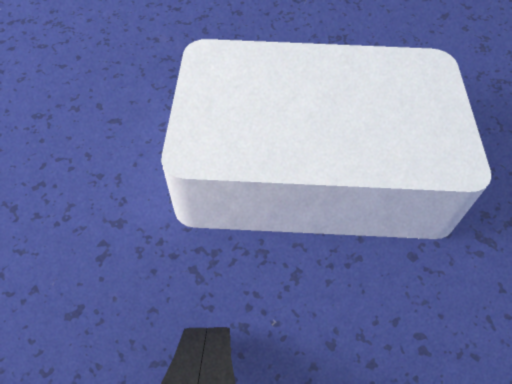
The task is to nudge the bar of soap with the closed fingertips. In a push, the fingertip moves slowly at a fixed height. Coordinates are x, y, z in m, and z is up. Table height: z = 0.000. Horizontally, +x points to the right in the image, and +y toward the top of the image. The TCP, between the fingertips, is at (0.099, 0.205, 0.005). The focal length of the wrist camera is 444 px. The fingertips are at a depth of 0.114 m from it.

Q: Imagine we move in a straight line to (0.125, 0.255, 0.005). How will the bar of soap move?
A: It slides along with almost no turn.

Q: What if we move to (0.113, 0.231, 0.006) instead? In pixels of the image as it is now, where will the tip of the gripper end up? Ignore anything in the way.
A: (262, 242)

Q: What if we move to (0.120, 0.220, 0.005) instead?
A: (285, 279)

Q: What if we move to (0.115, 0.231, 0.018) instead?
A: (269, 219)
